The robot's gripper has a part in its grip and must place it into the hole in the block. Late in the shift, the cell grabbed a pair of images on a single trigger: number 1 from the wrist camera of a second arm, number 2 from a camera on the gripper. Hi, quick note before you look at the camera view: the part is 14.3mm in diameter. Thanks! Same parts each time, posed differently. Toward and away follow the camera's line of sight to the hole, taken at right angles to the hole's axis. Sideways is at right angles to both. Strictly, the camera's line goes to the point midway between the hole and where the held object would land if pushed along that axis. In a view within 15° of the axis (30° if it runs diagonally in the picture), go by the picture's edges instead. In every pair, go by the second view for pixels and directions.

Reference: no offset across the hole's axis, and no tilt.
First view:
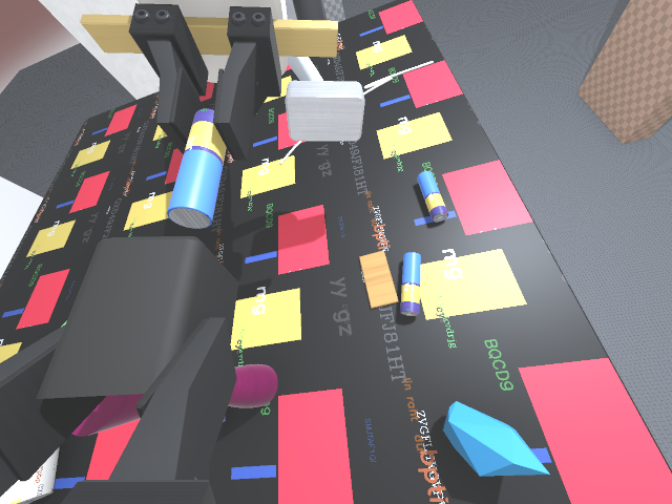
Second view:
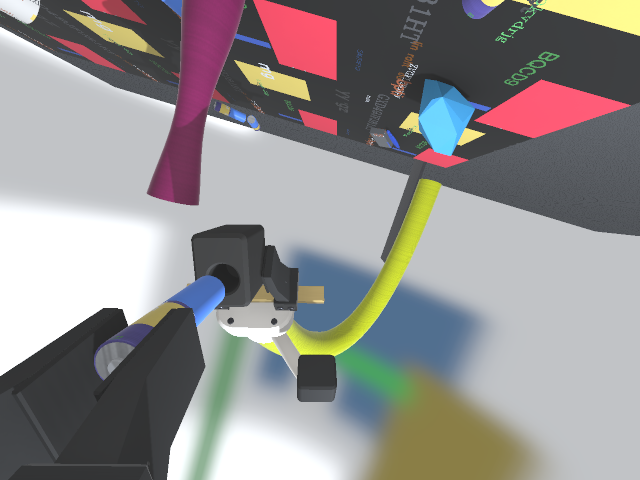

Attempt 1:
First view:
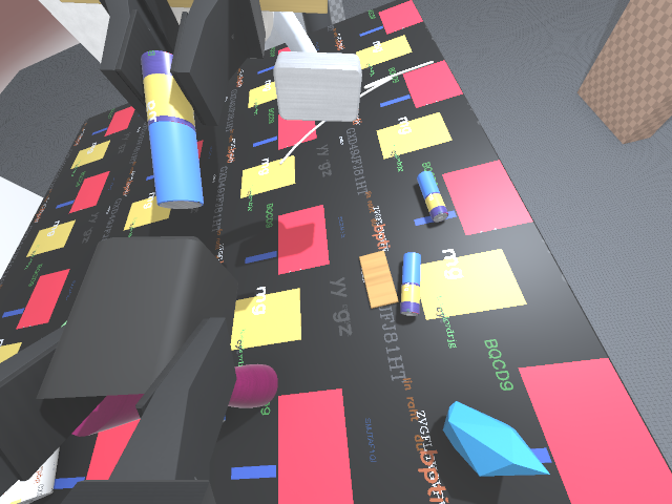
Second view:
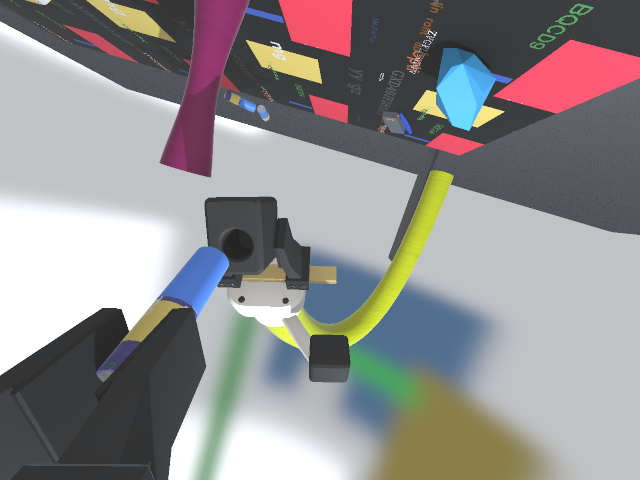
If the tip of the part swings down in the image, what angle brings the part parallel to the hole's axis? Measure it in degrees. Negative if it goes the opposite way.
20
